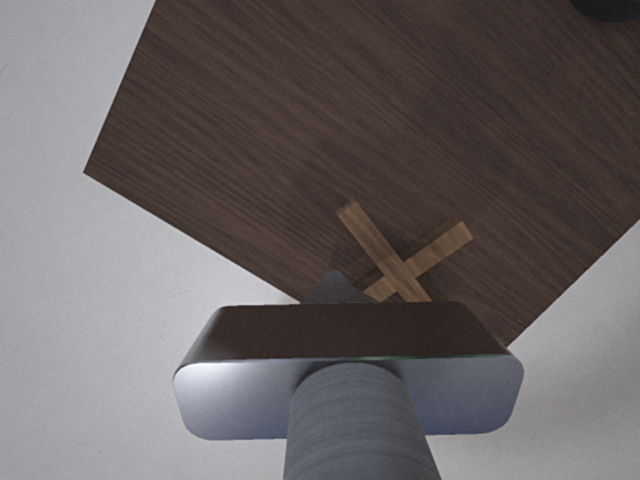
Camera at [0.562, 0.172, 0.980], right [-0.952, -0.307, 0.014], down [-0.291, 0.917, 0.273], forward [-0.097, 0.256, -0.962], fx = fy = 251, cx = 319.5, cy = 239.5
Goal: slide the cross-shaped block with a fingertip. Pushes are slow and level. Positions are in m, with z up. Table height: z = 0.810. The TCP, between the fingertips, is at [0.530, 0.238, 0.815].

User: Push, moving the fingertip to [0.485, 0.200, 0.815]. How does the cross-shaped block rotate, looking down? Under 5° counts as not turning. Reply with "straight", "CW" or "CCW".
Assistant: CW

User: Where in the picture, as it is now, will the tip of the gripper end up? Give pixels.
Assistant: [410, 244]

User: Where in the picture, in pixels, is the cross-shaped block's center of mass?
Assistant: [397, 273]

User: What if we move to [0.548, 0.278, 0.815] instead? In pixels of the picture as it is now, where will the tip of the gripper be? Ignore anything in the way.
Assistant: [291, 316]

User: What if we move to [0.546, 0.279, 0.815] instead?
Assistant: [293, 318]
